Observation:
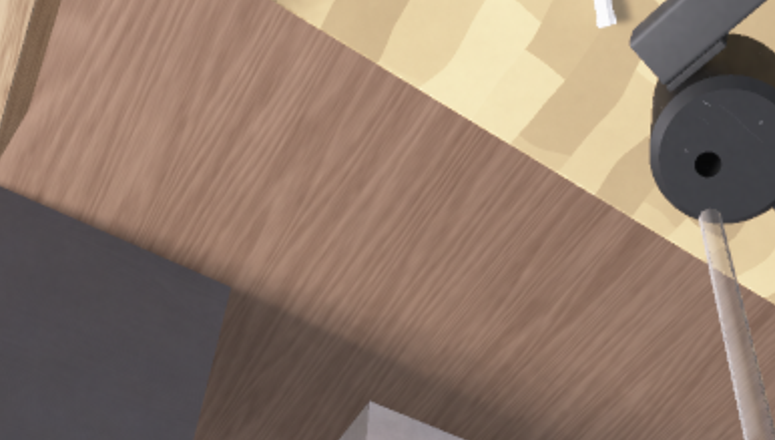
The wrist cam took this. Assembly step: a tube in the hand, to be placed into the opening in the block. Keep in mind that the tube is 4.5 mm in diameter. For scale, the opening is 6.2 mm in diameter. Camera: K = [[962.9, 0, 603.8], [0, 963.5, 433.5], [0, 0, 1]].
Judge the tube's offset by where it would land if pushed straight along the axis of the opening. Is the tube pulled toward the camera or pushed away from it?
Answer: pulled
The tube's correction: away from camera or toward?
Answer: Away from the camera.
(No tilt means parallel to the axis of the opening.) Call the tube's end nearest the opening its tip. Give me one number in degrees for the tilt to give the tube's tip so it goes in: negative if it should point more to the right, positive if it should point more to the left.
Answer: -4°
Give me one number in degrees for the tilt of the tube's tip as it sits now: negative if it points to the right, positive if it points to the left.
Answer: +4°
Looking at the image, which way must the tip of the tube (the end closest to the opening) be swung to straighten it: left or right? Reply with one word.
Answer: right
